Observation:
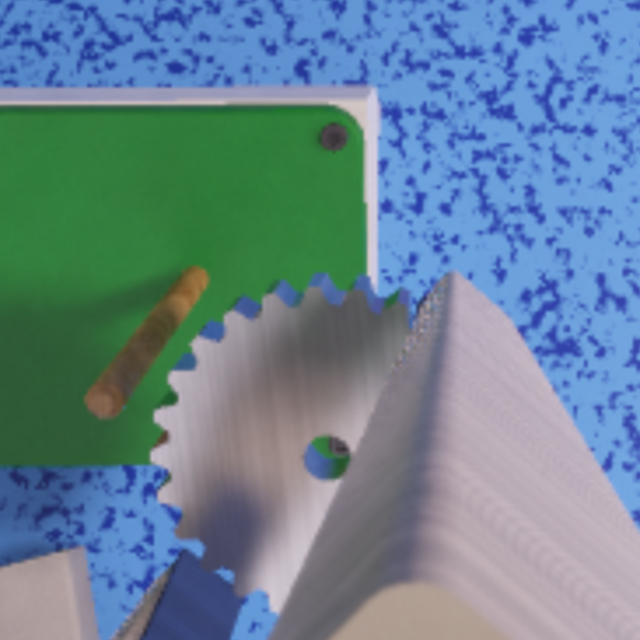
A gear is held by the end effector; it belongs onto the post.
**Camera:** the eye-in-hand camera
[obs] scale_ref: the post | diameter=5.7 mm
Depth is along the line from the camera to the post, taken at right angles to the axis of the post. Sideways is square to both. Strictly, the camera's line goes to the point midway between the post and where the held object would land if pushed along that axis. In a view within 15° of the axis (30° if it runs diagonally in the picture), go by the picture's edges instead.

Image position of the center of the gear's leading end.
(334, 437)
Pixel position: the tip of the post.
(102, 403)
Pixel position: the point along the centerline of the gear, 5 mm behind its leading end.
(329, 451)
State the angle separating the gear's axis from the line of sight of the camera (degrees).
24.6°
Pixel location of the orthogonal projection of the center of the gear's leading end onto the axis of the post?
(86, 425)
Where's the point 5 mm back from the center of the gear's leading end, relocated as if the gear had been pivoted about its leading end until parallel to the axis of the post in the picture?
(330, 452)
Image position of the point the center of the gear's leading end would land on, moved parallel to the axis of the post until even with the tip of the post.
(339, 414)
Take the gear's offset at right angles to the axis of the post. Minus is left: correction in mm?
-32.8 mm
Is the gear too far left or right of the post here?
right
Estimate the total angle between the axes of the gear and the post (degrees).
2.2°
